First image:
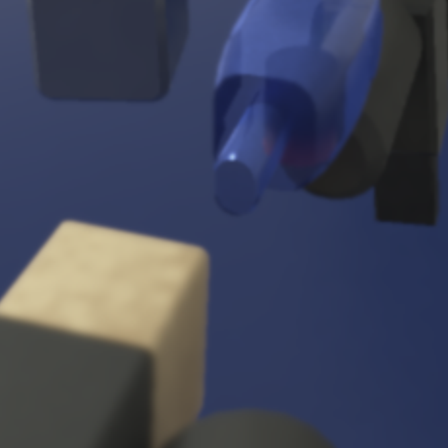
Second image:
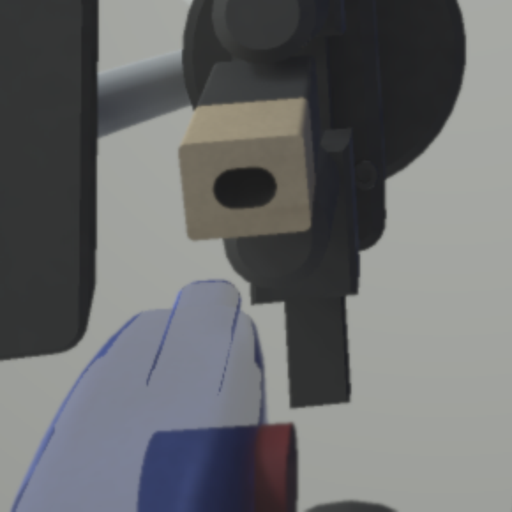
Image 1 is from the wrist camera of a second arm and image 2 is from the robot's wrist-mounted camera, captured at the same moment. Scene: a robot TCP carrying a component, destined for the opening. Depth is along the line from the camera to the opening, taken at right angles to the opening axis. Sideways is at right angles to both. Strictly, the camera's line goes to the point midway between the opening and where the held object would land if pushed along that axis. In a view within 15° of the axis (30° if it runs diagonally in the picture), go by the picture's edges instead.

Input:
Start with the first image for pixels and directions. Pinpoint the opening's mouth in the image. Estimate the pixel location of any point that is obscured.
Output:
x=131, y=316

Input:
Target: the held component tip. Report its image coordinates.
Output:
x=234, y=187

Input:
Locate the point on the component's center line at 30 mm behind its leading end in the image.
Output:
x=318, y=32

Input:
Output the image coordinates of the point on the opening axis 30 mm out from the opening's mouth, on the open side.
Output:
x=253, y=111

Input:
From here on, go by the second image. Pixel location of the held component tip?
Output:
x=210, y=297

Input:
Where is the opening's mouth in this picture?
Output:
x=245, y=188

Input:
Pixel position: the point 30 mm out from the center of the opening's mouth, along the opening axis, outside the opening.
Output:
x=196, y=380

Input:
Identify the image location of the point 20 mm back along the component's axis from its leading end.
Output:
x=159, y=465

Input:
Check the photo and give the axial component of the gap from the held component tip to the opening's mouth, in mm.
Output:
15 mm

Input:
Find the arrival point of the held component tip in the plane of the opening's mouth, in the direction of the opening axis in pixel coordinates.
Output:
x=232, y=213

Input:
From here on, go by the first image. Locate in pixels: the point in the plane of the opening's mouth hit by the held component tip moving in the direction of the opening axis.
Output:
x=169, y=304

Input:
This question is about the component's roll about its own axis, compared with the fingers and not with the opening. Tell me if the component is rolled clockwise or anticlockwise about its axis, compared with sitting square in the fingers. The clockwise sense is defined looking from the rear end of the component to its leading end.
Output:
anticlockwise

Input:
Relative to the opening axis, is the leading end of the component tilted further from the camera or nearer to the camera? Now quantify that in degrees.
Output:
further, 1 degree

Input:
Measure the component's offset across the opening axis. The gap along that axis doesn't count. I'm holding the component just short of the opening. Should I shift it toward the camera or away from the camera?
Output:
I should shift it away from the camera.

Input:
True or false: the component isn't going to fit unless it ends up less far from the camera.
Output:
False

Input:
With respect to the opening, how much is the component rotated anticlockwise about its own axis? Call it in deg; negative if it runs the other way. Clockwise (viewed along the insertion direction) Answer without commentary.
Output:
-1

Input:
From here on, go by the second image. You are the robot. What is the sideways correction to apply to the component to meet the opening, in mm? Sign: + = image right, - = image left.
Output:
+1 mm

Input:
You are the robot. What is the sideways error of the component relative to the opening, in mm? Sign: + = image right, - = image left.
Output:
-1 mm
